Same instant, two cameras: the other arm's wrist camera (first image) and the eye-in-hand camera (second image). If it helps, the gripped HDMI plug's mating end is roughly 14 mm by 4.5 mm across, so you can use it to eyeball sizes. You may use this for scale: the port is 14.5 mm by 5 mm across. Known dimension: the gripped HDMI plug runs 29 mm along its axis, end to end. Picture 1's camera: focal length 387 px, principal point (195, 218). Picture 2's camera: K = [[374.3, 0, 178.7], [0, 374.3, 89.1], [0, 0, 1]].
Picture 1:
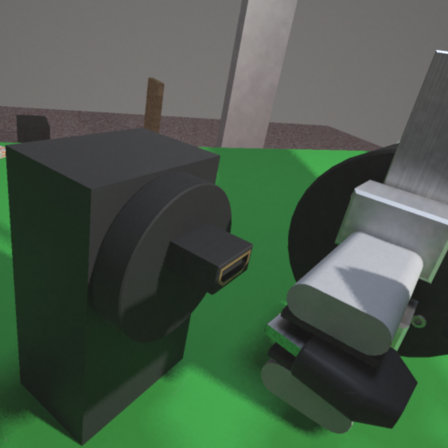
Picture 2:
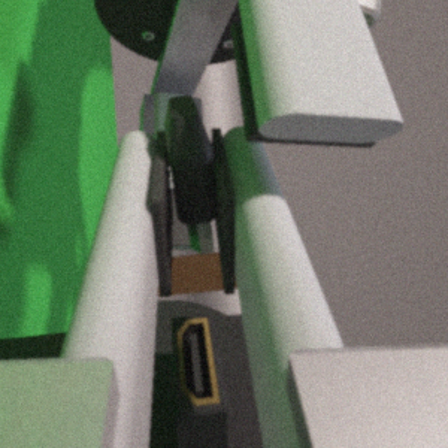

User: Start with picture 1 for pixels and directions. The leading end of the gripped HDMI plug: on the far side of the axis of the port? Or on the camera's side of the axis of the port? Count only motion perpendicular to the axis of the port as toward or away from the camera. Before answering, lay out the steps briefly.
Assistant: Picture 1: leading end at (280, 317), port at (234, 268)
Picture 2: leading end at (198, 231), port at (195, 358)
Let g be the gap along the axis, d the offset away from picture 1's camera, and s the offset downward in picture 1
s ≈ 5.4 mm
In picture 1 it looks 14.4 mm out along the axis: 0.93 g + 0.36 d - 0.01 s = 14.4
In picture 2 it looks 21.8 mm out along the axis: 0.52 g - 0.71 d + 0.47 s = 21.8
Solving: g = 20.3 mm, d = -12.3 mm
Answer: Camera's side

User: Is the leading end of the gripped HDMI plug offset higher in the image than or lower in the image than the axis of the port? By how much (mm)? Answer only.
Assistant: Lower, 5.4 mm

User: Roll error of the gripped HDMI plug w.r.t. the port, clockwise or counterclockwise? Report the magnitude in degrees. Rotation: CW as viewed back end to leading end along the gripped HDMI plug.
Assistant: Counterclockwise, 2 degrees

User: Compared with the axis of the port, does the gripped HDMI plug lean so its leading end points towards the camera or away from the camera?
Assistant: Away

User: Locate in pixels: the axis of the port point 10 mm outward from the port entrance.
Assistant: (265, 284)

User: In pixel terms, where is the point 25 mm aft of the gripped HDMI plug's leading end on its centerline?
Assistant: (385, 391)

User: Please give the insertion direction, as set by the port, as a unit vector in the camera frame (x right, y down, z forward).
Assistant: [-0.79, -0.37, 0.49]

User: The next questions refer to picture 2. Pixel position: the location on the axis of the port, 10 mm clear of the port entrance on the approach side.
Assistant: (193, 324)

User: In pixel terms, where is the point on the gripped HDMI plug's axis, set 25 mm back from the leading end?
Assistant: (184, 124)

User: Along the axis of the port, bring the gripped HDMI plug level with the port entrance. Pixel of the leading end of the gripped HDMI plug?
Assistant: (201, 298)

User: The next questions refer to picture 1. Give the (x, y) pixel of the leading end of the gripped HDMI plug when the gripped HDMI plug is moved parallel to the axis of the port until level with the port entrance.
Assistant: (210, 278)

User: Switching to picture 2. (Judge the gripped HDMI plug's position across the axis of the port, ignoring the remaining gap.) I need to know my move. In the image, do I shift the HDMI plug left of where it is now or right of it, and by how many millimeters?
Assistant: Left of it, 1.9 mm

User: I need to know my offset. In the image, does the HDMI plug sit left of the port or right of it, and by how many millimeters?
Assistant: Right of it, 1.9 mm
